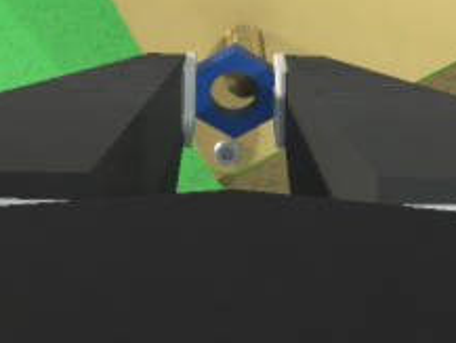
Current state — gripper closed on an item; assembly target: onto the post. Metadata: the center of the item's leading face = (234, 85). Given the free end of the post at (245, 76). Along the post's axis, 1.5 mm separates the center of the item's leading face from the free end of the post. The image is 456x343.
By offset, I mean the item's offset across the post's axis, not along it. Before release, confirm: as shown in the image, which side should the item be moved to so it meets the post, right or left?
Right

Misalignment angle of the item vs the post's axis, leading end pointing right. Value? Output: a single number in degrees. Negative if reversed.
-1

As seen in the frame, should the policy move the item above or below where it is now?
Above

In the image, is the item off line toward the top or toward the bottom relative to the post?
Toward the bottom
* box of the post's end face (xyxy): [222, 54, 267, 98]
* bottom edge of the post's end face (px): (245, 98)
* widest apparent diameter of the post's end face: 45 px
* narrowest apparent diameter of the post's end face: 44 px
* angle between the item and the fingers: 4 deg
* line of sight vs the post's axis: 14 deg
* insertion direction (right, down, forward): [-0.01, -0.23, 0.97]
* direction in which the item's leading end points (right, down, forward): [-0.03, -0.23, 0.97]
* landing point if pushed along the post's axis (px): (234, 83)
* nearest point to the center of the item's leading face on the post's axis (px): (245, 78)
